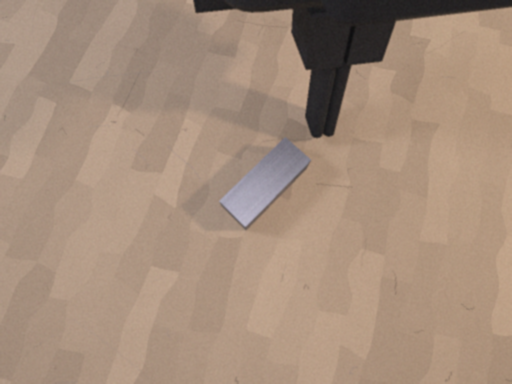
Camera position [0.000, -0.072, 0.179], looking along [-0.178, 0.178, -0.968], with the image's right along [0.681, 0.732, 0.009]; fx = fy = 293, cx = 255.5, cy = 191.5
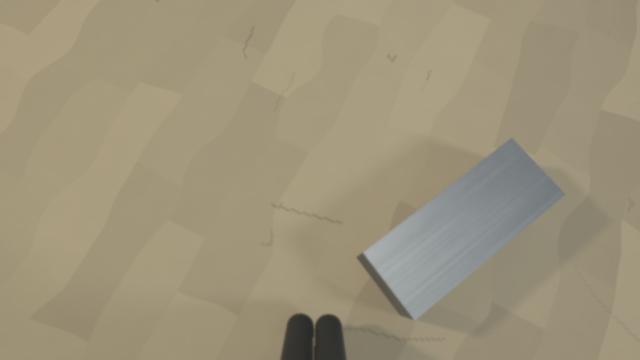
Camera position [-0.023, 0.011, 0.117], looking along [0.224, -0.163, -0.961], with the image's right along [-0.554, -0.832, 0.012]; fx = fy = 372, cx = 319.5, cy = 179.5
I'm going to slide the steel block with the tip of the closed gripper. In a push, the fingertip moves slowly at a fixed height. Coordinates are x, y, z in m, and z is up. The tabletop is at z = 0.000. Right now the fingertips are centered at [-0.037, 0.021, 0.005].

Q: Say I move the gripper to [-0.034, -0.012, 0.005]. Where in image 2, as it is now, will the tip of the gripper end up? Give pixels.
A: [399, 275]

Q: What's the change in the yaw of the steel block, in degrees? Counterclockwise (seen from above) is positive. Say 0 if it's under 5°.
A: 0
